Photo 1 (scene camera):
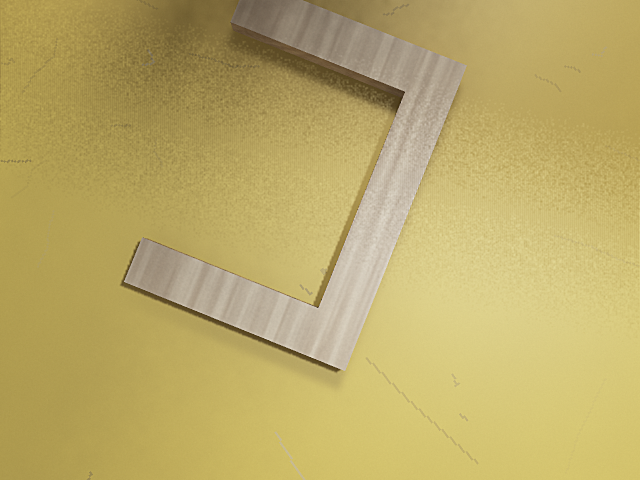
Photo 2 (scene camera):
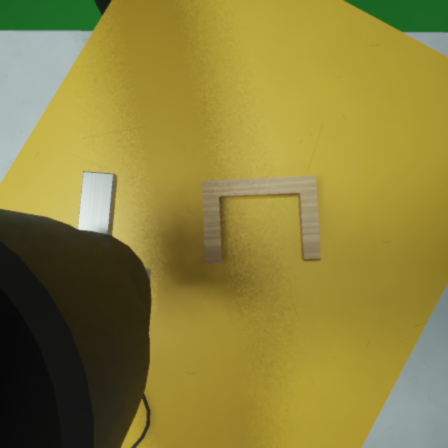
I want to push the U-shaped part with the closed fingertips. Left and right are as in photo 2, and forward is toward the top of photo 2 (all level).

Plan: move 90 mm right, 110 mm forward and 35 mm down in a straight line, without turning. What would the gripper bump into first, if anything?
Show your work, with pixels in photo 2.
Path of the gripper's tip: (144, 281) to (259, 148)
Height above the table: 49 mm to 14 mm
Nothing is in the way.
Answer: Nothing
